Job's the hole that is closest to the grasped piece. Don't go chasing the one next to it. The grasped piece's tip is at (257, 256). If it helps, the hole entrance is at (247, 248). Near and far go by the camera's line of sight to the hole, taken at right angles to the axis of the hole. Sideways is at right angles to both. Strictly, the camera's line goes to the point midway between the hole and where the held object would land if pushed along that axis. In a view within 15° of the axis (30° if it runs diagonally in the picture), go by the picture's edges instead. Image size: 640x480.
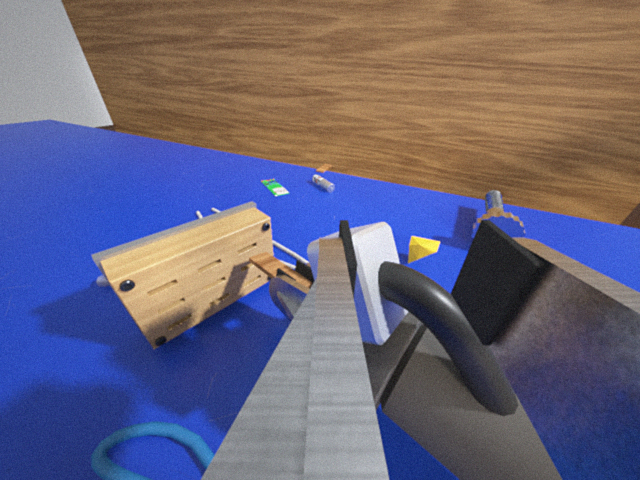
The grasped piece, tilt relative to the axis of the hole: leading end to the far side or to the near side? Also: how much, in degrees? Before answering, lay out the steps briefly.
Leading end at (257, 256)
10 mm back along its center line: (266, 262)
If it were straight, that would be at (265, 262)
The difference has a component of 0.3 px to the far side
At about 0.92 px/mm, that's 0.3 / 0.92 = 0.3 mm
Its tail end leans asin(0.3 / 10) = 2° that way, so its leading end points to the near side
So: Near side, 2°
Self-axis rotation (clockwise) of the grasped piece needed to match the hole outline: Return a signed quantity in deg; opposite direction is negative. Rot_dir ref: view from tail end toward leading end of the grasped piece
-12
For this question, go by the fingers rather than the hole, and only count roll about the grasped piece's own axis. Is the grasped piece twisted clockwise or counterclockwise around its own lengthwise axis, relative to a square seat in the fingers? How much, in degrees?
0°
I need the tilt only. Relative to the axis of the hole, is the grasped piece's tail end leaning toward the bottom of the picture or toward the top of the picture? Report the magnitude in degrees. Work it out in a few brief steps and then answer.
Leading end at (257, 256)
10 mm back along its center line: (266, 262)
If it were straight, that would be at (265, 262)
The difference has a component of 0.7 px toward the top of the picture
At about 1.44 px/mm, that's 0.7 / 1.44 = 0.5 mm
Its tail end leans asin(0.5 / 10) = 3° that way, so its leading end points toward the bottom of the picture
So: Up, 3°
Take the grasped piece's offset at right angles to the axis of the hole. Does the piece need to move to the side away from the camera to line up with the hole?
No
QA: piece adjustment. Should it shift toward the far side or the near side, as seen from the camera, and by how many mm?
Near side, 2.2 mm
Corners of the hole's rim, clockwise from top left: (237, 250), (256, 242), (256, 246), (238, 255)
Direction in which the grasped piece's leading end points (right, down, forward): [-0.75, -0.41, 0.51]
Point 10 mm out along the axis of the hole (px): (254, 254)
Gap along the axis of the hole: 10.8 mm
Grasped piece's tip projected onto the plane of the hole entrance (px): (249, 249)
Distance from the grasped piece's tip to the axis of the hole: 2.3 mm
